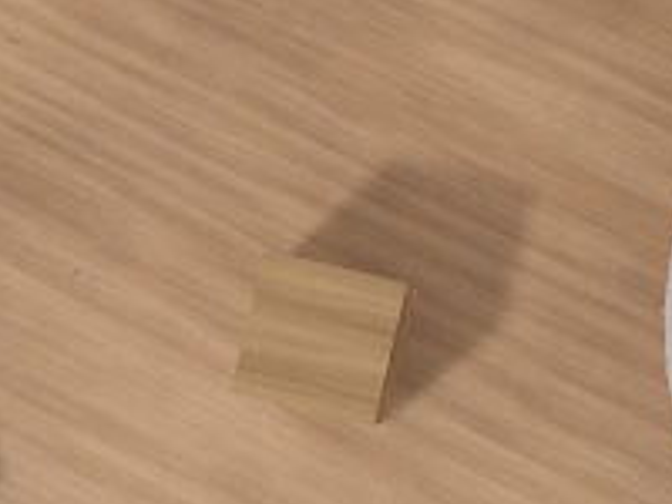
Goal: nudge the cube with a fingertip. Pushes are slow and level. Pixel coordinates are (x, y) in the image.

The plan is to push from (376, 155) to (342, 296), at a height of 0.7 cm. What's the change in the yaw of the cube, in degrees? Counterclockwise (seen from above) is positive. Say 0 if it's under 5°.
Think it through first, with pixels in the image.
In the image, it goes mostly down.
The center of mass is at (327, 338). Projected to the push's height, it's at (331, 339).
The push's line passes through the center of mass.
Pushing down, through the center of mass, slides it with almost no turn.
Answer: 0
